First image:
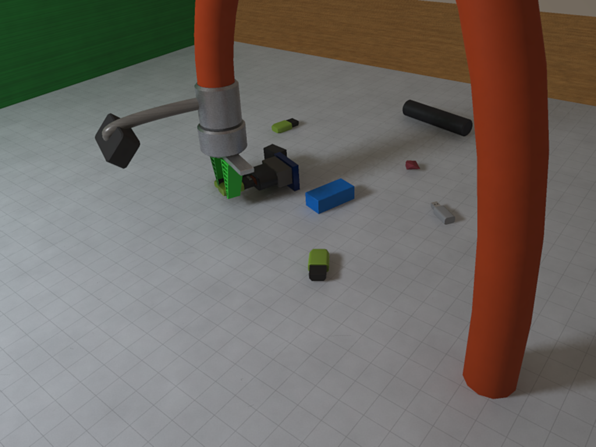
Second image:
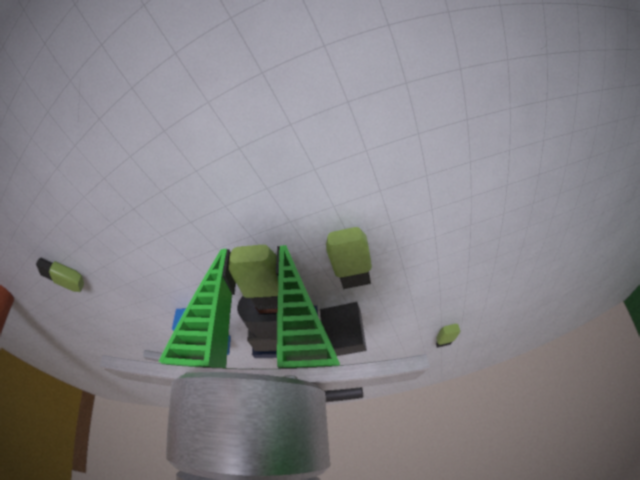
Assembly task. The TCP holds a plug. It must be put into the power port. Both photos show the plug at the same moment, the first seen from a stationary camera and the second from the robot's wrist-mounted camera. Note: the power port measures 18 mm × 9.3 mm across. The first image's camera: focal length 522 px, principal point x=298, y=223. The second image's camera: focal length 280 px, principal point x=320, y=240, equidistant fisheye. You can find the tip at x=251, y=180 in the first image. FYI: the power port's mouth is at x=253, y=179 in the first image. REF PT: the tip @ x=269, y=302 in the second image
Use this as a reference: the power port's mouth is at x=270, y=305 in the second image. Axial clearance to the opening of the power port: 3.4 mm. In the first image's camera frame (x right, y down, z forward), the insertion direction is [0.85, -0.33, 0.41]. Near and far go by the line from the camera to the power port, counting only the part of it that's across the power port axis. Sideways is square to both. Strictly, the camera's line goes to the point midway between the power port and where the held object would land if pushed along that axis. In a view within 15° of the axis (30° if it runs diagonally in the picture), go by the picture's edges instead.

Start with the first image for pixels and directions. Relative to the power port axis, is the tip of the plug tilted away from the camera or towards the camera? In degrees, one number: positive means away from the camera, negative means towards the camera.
0

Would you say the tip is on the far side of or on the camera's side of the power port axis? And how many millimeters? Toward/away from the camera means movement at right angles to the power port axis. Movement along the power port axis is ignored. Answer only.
far side, 0.1 mm

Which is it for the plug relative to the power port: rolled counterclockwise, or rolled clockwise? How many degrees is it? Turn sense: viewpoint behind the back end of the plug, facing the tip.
0 degrees

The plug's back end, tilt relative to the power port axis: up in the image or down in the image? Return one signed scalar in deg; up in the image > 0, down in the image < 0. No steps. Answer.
0
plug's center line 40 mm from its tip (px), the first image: x=223, y=190
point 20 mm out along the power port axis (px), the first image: x=239, y=184
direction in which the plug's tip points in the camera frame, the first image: [0.85, -0.33, 0.41]
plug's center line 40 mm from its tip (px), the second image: x=250, y=257
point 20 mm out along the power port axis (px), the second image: x=262, y=286
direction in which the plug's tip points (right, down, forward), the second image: [0.06, 0.67, 0.74]
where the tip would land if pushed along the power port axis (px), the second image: x=270, y=305
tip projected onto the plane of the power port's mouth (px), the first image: x=253, y=179
